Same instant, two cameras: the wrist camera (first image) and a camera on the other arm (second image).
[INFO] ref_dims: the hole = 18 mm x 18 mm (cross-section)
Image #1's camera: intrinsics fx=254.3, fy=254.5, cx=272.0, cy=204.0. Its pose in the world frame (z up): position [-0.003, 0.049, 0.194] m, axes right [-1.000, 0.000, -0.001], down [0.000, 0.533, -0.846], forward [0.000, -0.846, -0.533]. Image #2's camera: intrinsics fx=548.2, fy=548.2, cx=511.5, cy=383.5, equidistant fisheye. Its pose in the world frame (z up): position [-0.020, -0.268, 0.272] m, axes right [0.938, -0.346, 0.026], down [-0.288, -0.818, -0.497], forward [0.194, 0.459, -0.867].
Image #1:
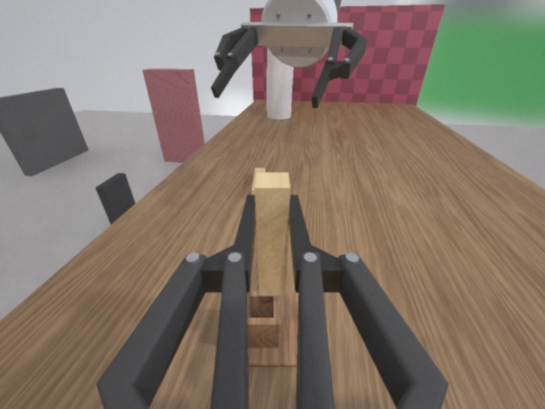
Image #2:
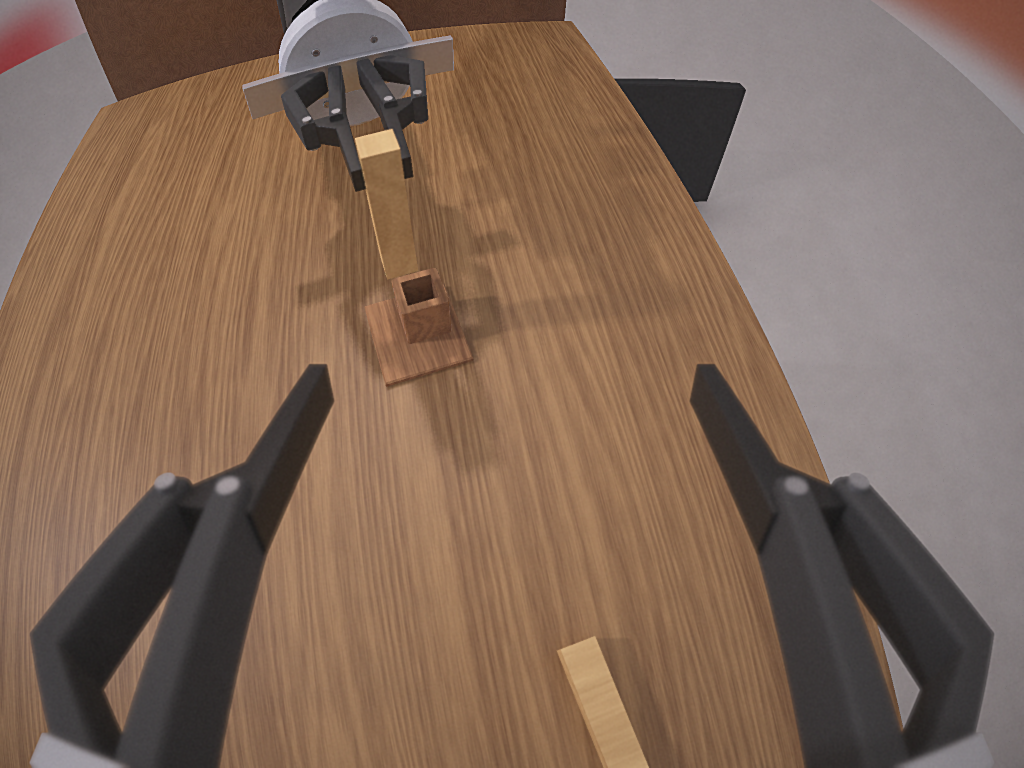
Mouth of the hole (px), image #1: [261, 306]
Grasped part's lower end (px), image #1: [272, 284]
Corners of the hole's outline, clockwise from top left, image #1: [249, 295], [273, 295], [273, 317], [247, 317]
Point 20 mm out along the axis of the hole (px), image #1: [260, 287]
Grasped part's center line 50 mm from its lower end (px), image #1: [272, 224]
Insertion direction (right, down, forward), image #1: [0.00, 0.85, 0.53]
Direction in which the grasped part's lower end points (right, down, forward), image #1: [0.00, 0.85, 0.53]
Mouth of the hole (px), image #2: [419, 289]
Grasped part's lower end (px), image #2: [399, 264]
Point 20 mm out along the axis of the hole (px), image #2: [415, 266]
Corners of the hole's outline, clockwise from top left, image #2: [400, 282], [430, 274], [438, 297], [407, 305]
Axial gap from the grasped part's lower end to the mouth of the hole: 24.0 mm
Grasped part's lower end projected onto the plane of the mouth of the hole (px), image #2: [404, 292]
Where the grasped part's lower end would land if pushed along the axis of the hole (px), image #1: [272, 307]

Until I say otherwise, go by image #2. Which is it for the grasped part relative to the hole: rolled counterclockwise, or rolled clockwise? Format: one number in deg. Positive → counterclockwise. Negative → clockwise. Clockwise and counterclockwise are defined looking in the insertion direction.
0

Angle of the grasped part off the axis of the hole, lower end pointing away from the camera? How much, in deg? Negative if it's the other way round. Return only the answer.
0

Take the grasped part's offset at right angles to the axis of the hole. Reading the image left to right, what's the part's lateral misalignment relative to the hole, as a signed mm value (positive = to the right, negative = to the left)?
-8.3 mm

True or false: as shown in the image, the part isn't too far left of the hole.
False

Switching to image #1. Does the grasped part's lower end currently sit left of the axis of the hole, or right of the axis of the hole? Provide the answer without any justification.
Right

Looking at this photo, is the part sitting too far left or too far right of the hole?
It's sitting too far right.
